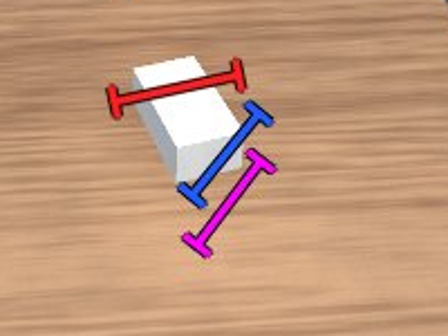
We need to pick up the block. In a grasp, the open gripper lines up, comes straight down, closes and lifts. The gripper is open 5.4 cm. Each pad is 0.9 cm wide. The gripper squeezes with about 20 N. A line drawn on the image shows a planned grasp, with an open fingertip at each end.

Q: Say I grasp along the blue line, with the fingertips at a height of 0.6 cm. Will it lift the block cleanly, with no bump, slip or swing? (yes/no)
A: no
